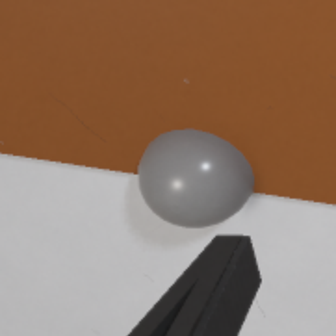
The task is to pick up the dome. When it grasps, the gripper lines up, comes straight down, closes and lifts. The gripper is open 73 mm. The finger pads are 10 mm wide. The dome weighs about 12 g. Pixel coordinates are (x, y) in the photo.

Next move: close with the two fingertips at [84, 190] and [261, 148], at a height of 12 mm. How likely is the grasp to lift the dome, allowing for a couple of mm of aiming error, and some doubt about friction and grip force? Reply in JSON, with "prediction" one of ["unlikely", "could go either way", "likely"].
{"prediction": "unlikely"}
